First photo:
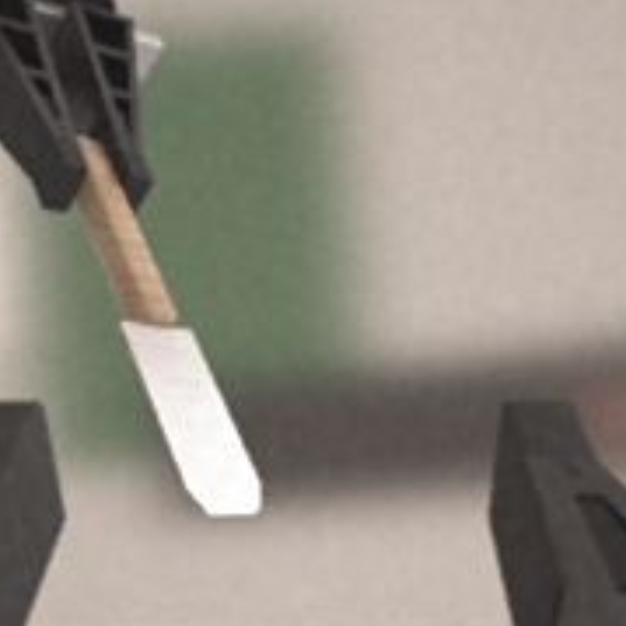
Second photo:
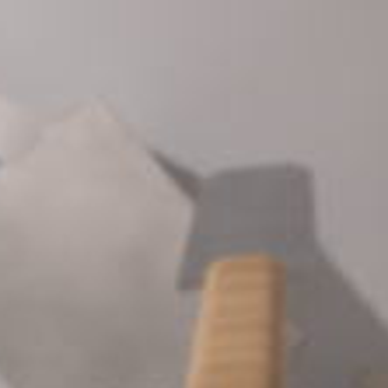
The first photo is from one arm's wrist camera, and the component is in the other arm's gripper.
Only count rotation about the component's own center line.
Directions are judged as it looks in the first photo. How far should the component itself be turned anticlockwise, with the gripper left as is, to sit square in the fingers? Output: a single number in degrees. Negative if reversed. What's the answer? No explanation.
5.8
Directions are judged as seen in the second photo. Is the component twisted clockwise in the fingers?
No
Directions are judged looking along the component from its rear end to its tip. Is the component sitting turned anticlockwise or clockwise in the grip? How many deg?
Anticlockwise, 5.8°
